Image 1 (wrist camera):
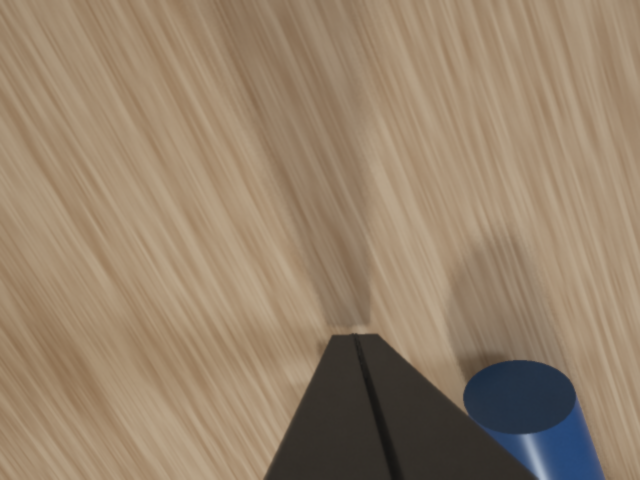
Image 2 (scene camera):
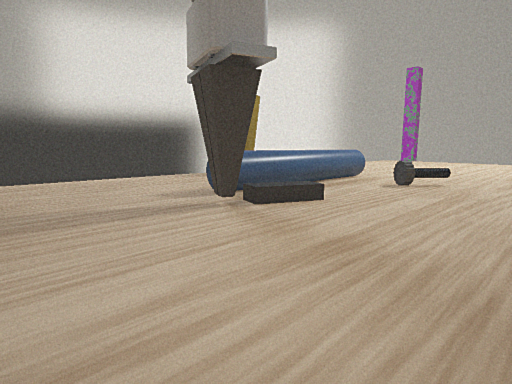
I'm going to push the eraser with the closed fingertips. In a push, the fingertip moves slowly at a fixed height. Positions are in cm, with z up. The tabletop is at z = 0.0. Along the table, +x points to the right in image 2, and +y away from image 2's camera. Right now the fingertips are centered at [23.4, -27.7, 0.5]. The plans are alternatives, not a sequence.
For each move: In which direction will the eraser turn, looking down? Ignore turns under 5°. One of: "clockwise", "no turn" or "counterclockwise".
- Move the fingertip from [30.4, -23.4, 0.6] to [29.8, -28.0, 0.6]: clockwise
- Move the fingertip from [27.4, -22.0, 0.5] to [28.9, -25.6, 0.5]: clockwise
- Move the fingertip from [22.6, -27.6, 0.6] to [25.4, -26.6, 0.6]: no turn
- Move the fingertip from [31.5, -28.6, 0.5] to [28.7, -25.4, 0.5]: counterclockwise
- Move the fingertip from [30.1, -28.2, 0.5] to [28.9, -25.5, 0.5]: counterclockwise
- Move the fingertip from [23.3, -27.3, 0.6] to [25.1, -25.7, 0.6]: clockwise
